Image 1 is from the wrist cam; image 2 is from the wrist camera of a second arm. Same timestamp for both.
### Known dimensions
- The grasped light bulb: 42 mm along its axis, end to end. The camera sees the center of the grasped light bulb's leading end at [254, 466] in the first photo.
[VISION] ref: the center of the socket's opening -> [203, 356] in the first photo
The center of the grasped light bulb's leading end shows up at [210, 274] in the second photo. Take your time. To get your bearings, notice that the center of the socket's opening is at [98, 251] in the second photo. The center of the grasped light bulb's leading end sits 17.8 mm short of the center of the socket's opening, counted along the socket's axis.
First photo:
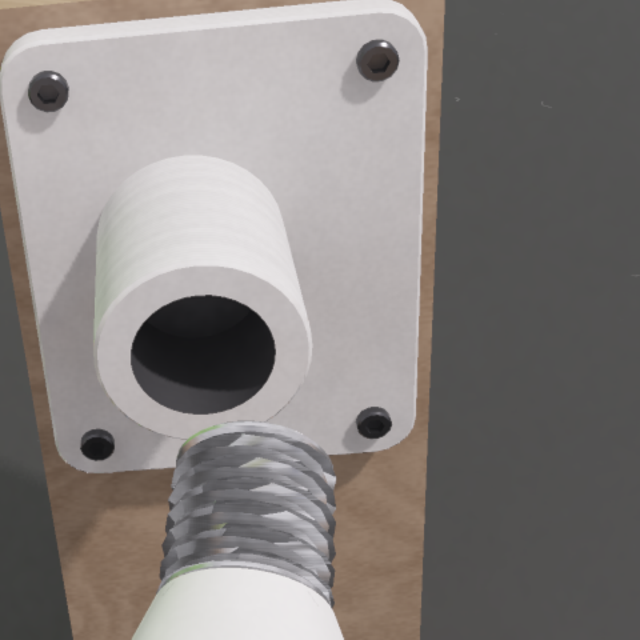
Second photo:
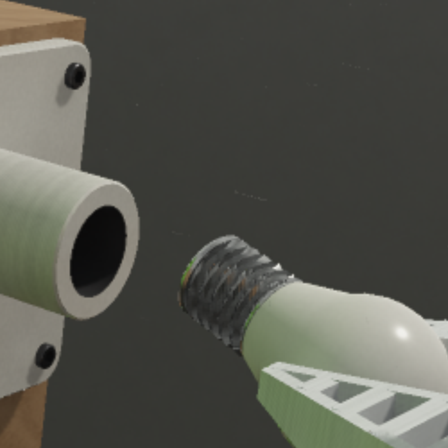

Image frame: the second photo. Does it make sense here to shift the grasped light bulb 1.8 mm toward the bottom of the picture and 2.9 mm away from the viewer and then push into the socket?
Not yet. That move goes the wrong way. Swing the grasped light bulb's back end 17° toward the top of the picture and 4° away from the viewer, pivoting on its leading end. Shift the grasped light bulb 1.8 mm toward the bottom of the picture and 2.9 mm toward the viewer. Then slide it straight in.
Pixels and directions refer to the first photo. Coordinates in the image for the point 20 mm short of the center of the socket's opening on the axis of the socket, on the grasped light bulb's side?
[217, 492]
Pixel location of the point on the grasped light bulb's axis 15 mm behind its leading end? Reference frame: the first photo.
[242, 627]
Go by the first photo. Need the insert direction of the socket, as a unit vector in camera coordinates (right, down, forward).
[0.00, -0.50, 0.87]
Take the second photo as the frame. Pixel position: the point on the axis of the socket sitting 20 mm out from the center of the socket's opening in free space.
[210, 286]
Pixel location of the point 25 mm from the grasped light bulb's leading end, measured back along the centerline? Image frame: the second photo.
[335, 366]
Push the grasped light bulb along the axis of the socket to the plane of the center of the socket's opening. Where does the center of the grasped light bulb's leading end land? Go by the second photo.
[112, 243]
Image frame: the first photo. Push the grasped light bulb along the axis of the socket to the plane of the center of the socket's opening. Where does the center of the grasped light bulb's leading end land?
[236, 348]
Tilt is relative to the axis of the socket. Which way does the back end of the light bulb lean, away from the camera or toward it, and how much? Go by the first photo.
Away from the camera, 14 degrees.
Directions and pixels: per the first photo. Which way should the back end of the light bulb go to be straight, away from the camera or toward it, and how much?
Toward the camera, 14 degrees.
